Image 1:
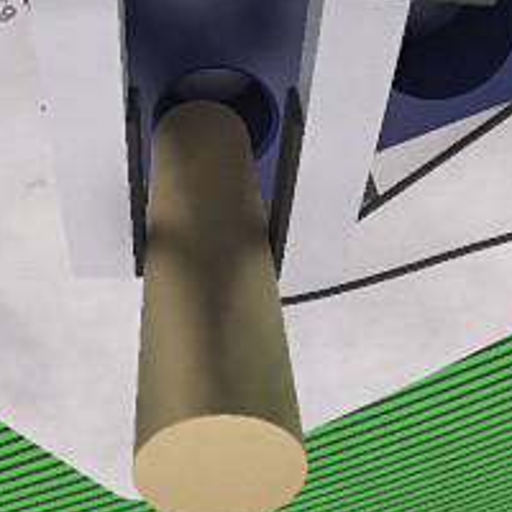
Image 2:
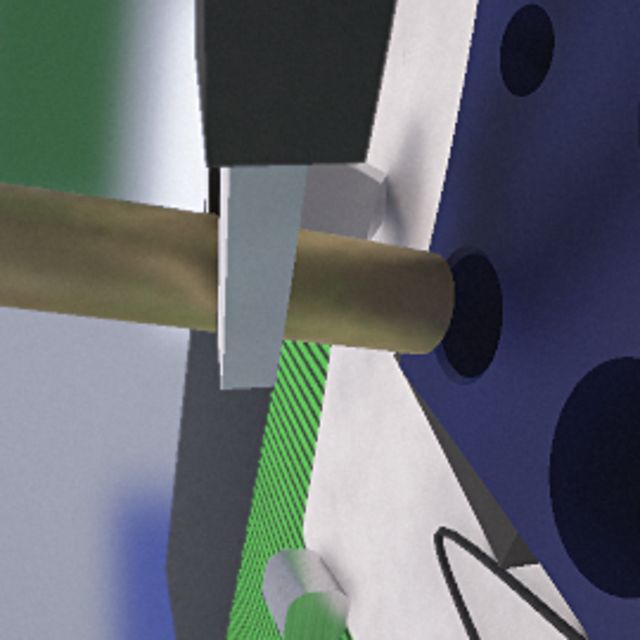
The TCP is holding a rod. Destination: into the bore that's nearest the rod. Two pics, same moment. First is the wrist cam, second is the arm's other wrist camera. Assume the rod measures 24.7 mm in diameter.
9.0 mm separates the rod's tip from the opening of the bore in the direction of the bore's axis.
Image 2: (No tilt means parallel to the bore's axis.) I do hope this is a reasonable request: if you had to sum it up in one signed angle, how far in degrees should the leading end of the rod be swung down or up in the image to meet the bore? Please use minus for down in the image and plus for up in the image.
+5°
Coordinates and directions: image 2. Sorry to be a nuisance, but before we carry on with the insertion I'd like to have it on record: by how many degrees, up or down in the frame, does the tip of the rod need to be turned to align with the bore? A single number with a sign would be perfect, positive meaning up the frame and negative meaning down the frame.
+5°
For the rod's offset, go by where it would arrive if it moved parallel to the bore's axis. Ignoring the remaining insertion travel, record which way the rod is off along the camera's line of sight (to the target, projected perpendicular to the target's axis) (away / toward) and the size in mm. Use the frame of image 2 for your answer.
Away, 3.8 mm
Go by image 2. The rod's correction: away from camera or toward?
Toward the camera.
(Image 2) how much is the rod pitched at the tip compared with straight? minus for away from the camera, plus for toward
-5°
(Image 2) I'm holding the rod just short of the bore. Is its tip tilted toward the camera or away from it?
Away from the camera.
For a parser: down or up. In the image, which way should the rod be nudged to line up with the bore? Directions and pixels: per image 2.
down
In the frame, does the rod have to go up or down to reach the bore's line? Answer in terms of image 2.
It has to go down in the frame.
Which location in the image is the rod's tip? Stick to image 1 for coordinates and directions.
[201, 145]
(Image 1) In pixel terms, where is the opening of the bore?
[216, 122]
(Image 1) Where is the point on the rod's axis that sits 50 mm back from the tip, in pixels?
[208, 259]
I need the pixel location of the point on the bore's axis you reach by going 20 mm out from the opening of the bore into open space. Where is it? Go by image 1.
[220, 165]
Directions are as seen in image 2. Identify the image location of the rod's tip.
[424, 303]
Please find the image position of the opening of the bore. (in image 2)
[463, 315]
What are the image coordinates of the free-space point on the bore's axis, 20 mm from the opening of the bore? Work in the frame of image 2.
[389, 312]
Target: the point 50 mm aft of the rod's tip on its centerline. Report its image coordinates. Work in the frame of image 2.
[224, 274]
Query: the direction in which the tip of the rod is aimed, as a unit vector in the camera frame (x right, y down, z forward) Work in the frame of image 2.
[0.96, 0.12, 0.26]
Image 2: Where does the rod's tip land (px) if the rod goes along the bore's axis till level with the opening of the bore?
[456, 304]
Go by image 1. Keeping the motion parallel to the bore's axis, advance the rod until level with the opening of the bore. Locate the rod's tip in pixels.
[199, 127]
